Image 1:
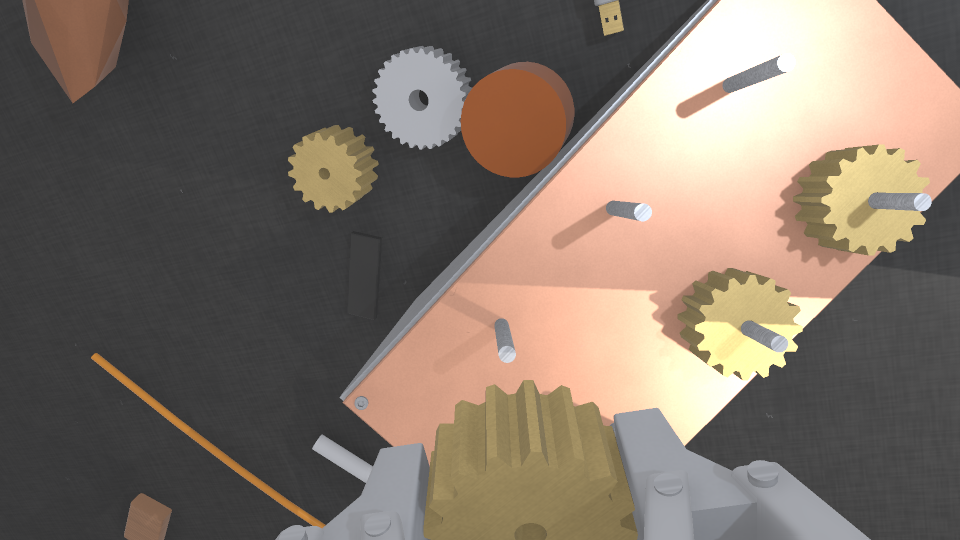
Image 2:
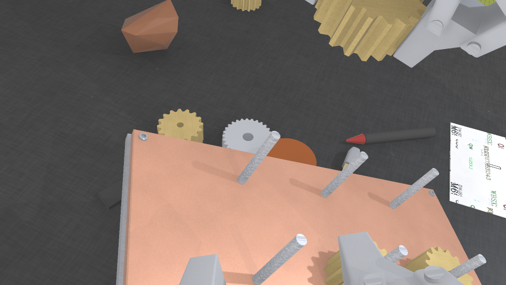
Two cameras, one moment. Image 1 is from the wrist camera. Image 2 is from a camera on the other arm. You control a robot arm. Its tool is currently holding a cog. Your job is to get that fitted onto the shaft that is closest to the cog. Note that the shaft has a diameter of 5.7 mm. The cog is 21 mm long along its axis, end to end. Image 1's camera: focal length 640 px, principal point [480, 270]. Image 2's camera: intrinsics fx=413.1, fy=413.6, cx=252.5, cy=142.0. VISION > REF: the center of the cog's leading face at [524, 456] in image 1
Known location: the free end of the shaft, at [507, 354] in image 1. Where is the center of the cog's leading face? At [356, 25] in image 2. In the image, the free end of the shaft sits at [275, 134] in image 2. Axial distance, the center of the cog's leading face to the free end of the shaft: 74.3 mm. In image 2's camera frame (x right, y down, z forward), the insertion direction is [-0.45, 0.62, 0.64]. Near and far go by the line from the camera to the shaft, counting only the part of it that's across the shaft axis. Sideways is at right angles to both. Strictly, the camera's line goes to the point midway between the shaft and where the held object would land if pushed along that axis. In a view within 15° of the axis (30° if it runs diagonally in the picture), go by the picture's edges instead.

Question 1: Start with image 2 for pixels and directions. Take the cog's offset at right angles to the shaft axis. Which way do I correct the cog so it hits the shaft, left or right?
right
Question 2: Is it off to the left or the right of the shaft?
left
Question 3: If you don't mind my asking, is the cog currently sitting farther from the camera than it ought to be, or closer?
closer
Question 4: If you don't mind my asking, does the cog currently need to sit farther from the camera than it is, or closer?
farther
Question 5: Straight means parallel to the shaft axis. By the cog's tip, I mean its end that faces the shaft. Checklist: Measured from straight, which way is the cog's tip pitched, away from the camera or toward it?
The tip is pitched 18° away from the camera.
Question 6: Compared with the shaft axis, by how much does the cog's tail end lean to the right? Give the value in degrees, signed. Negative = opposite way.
-4
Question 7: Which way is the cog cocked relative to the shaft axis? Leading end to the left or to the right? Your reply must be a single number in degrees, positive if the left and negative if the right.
-4
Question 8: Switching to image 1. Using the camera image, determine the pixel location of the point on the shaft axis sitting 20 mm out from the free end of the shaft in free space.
[510, 371]
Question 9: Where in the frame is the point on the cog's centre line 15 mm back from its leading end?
[528, 511]
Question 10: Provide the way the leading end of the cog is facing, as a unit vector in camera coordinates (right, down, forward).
[0.00, -0.44, 0.90]
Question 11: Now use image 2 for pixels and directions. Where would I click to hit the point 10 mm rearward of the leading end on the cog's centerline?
[367, 7]
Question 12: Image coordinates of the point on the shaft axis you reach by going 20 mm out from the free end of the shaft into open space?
[294, 109]
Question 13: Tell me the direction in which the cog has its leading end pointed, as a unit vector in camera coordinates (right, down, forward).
[-0.24, 0.48, 0.84]
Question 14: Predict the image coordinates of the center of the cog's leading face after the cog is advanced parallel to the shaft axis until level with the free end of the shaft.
[273, 136]
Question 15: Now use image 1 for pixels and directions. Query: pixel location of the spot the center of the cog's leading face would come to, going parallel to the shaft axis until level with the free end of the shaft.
[506, 361]
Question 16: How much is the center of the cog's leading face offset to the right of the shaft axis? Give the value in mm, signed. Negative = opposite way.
-0.6
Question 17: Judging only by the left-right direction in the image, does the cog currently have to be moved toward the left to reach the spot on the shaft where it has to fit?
No
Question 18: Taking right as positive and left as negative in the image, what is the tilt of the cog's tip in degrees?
4°
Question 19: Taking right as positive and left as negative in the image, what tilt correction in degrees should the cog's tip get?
-4°
